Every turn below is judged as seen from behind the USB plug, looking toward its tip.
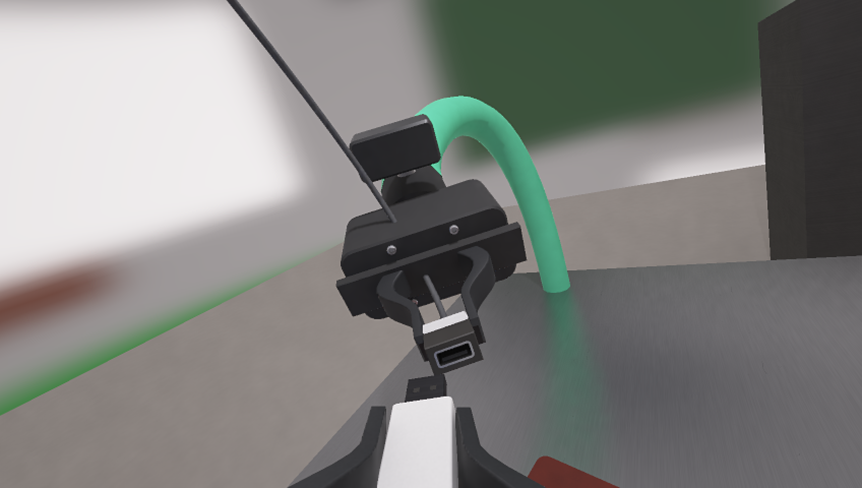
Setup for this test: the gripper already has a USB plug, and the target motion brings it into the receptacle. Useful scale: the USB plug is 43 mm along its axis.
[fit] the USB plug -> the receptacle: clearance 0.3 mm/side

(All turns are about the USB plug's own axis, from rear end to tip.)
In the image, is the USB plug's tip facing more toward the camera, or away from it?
Away
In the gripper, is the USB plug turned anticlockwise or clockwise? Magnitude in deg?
14 degrees anticlockwise
